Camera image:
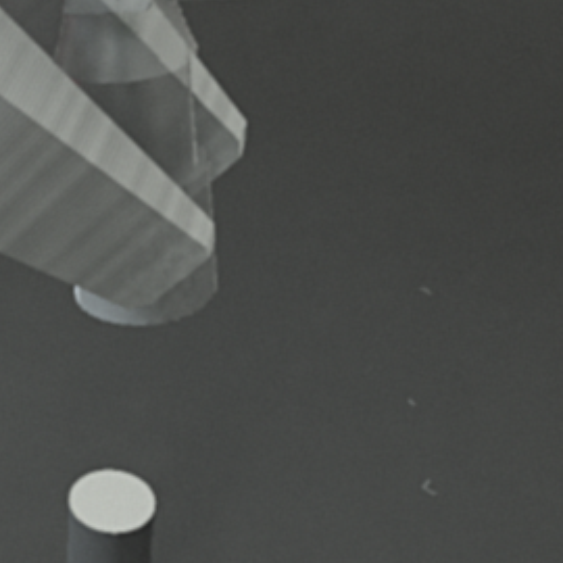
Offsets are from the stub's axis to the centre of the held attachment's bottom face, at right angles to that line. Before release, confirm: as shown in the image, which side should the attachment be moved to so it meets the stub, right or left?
Left
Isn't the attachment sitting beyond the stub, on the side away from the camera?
Yes
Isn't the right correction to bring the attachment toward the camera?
Yes
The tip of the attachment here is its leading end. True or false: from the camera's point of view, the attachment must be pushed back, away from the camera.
False
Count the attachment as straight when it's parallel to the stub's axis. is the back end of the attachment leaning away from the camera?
yes
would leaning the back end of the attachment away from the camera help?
no
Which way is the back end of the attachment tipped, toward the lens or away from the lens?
Away from the lens
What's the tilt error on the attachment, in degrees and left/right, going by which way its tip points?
7° right
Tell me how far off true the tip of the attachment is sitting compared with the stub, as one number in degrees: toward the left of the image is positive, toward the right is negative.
-7°
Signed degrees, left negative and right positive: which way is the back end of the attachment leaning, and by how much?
-7°
